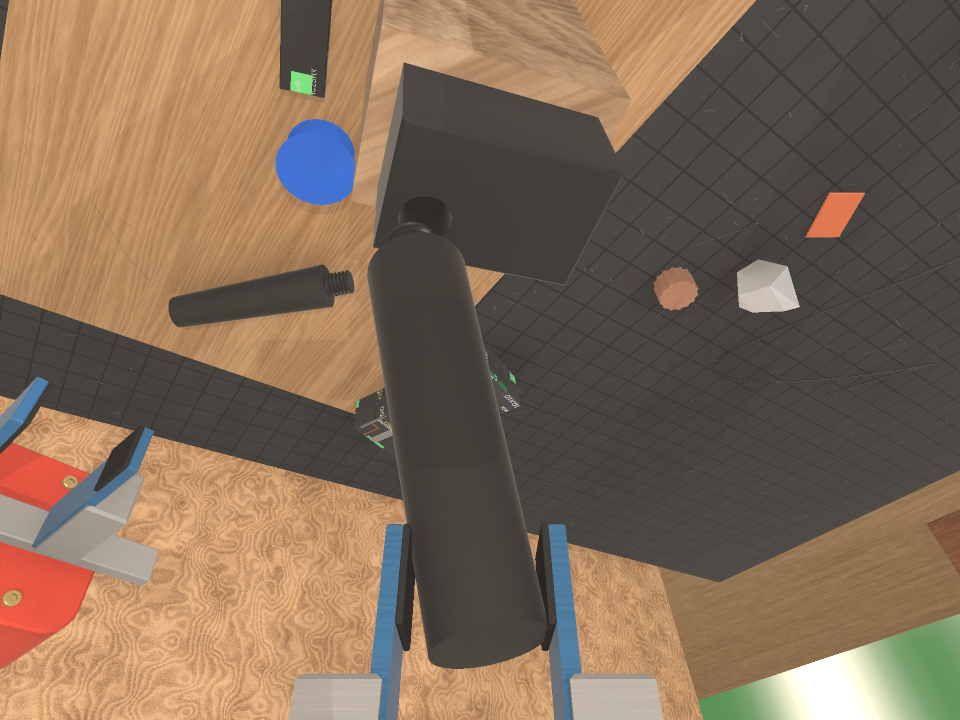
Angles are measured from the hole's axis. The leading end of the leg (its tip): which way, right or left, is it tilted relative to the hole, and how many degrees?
Left, 7°

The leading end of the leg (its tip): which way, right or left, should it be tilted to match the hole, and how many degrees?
Right, 7°

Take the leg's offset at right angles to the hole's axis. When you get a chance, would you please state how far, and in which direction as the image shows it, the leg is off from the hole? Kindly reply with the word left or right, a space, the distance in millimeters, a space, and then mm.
left 4.6 mm

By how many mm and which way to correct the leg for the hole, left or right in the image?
4.6 mm right
